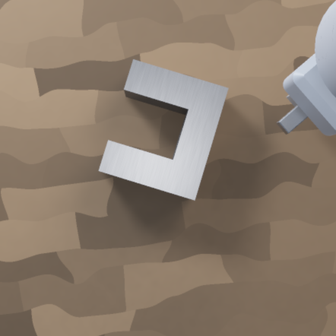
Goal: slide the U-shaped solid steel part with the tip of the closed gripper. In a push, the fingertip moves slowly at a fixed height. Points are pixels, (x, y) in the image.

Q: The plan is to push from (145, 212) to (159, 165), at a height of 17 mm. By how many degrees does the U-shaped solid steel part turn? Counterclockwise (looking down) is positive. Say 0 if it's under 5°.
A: 0
